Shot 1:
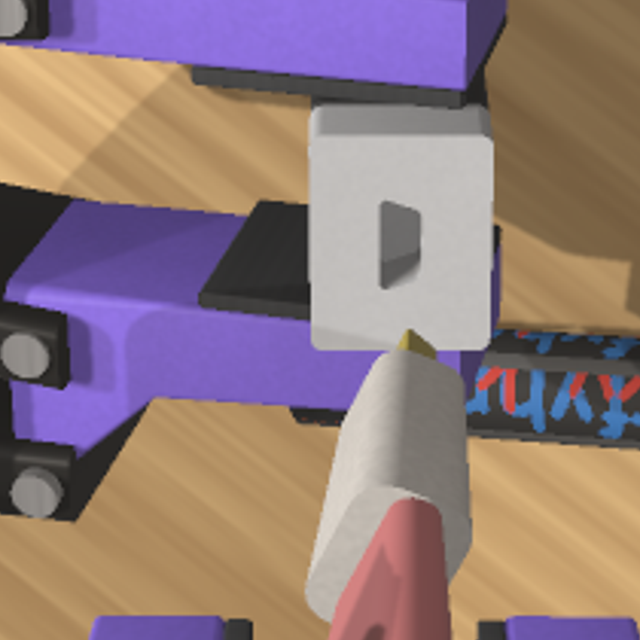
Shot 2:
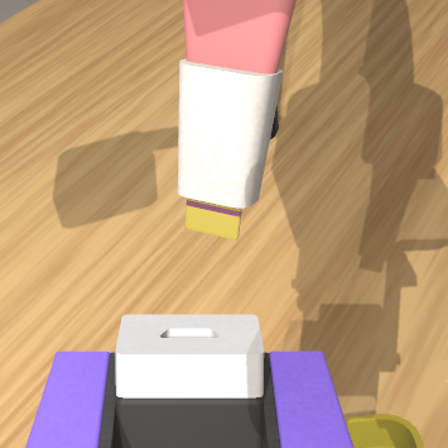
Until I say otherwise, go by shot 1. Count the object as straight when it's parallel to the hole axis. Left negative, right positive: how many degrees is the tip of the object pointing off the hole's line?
4°
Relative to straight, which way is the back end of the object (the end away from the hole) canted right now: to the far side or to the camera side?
Far side
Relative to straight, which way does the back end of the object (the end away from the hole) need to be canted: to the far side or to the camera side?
Camera side
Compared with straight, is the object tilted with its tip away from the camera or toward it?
It's tilted with its tip toward the camera.
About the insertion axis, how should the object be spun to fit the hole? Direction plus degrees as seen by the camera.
CCW 23°
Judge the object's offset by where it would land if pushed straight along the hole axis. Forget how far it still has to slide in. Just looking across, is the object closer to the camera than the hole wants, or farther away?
farther away
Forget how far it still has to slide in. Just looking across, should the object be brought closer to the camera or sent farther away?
closer
